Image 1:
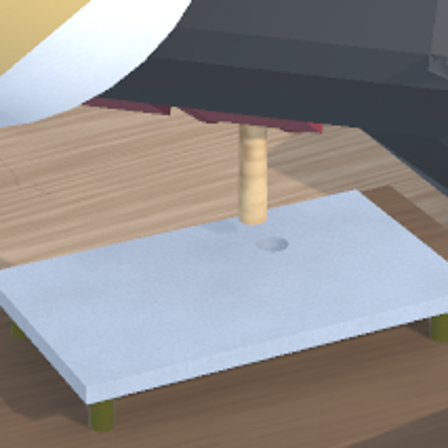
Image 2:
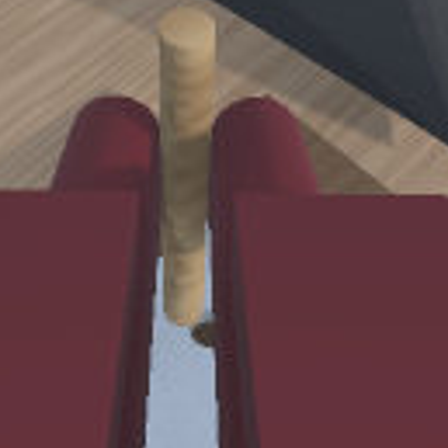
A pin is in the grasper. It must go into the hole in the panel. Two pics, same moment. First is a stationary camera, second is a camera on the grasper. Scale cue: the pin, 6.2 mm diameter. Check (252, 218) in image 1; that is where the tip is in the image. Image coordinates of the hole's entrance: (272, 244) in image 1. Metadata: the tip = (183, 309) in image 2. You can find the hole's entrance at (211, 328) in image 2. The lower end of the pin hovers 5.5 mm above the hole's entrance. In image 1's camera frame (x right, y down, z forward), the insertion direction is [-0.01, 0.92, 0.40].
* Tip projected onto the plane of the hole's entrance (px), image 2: (183, 326)
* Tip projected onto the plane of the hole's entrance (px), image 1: (252, 240)
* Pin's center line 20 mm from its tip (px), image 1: (252, 134)
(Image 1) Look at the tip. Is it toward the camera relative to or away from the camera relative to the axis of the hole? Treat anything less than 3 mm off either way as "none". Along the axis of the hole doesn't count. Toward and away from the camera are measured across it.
none
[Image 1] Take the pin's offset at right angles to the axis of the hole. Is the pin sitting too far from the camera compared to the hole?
Yes
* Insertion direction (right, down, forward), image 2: [0.00, 0.60, 0.80]
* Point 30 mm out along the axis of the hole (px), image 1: (273, 117)
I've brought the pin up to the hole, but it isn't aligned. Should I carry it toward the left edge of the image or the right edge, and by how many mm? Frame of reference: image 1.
The right edge, 4.3 mm
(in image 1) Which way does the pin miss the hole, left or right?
left
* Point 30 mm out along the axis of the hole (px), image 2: (218, 220)
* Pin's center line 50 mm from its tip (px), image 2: (186, 89)
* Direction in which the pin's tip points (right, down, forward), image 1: [-0.01, 0.92, 0.40]
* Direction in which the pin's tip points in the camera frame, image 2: [0.00, 0.60, 0.80]
